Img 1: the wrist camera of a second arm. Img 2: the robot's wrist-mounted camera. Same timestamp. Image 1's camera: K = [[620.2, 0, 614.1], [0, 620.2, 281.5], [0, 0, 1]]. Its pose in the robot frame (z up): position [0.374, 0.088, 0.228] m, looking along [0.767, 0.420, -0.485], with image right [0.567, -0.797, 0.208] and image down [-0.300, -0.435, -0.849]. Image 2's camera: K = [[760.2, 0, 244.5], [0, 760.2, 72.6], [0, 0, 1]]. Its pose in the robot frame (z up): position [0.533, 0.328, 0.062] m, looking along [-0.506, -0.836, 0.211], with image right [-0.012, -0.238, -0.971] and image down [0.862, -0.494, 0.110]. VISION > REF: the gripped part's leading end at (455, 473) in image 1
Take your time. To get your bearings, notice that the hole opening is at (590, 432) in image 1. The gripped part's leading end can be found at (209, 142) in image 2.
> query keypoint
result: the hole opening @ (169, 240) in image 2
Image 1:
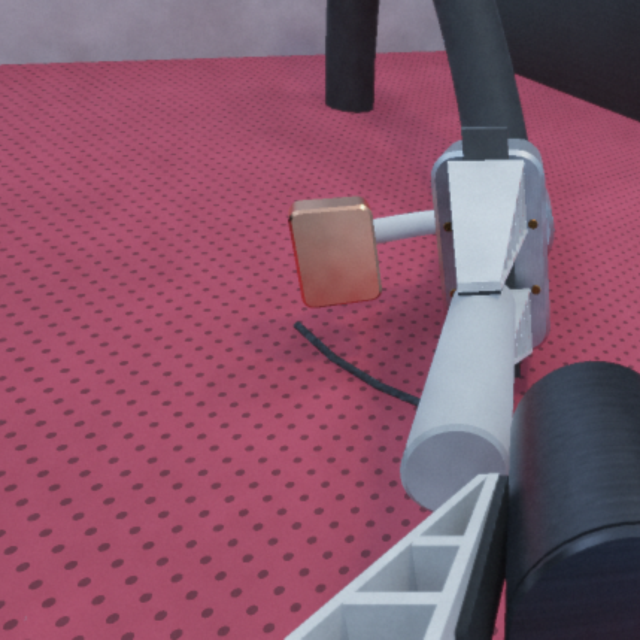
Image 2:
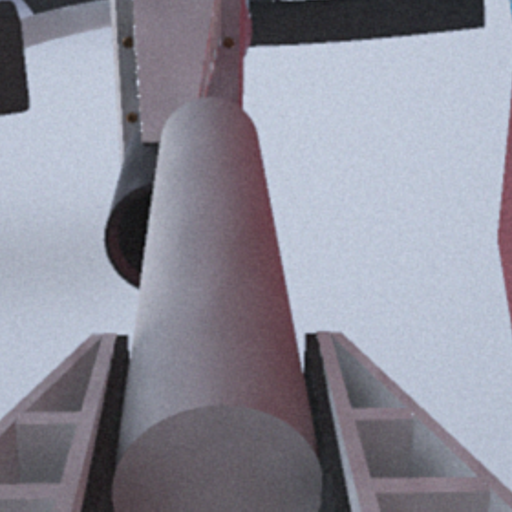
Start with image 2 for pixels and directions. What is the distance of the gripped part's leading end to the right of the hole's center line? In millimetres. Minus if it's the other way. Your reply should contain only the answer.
9.2
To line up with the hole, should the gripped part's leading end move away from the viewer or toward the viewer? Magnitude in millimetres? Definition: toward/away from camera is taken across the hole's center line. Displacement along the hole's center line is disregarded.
31.4 mm away
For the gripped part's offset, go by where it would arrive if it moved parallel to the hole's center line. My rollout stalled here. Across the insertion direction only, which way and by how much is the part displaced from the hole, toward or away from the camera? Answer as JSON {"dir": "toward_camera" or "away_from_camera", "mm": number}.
{"dir": "toward_camera", "mm": 31.4}
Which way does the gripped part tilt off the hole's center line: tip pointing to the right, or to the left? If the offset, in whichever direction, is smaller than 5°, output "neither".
neither
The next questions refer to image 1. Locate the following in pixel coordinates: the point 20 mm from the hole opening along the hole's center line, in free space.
(582, 389)
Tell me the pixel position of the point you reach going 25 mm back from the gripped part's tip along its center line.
(465, 417)
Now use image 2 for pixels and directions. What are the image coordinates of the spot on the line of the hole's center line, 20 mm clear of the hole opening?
(164, 280)
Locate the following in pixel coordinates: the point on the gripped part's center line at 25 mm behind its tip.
(211, 184)
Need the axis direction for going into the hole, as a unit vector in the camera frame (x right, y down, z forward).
[-0.04, -0.29, 0.96]
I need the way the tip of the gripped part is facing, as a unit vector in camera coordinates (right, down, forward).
[-0.05, -0.29, 0.95]
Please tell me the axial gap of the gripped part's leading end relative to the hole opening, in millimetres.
4.8
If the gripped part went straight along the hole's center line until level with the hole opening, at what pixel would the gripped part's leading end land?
(210, 135)
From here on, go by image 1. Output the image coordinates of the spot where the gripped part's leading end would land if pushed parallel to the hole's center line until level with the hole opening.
(453, 487)
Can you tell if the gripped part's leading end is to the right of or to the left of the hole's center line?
left
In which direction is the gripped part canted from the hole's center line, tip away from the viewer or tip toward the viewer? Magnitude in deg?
1° toward
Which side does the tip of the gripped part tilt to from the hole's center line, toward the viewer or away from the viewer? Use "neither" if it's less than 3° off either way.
neither
